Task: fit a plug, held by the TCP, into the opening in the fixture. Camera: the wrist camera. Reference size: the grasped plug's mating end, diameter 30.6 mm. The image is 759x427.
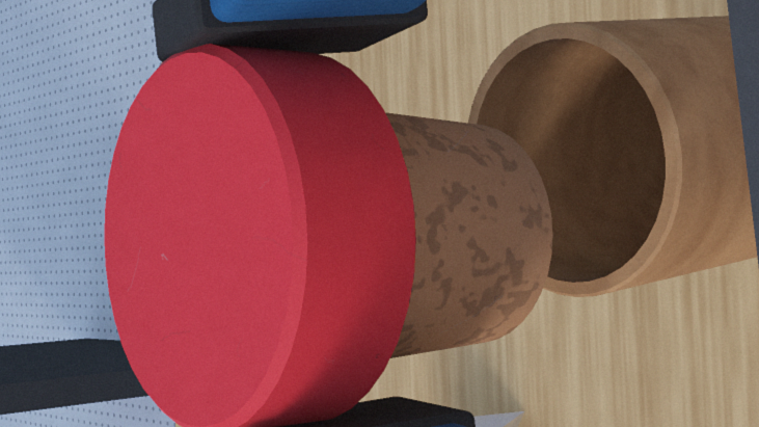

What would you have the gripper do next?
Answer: Tilt the plug's back end 7 degrees down in the image, pivoting on its leading end. Shift the plug 7 mm up in the image and 10 mm toward the camera. Then slide it straight in.
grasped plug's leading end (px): [470, 233]
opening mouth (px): [561, 161]
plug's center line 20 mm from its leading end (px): [347, 236]
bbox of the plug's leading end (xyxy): [400, 124, 551, 342]
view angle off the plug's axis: 47 degrees
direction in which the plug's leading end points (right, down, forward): [0.83, -0.01, 0.55]
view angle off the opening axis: 41 degrees
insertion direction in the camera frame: [0.81, -0.12, 0.57]
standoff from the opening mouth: 8 mm
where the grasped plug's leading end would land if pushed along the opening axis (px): [513, 226]
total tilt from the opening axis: 7 degrees
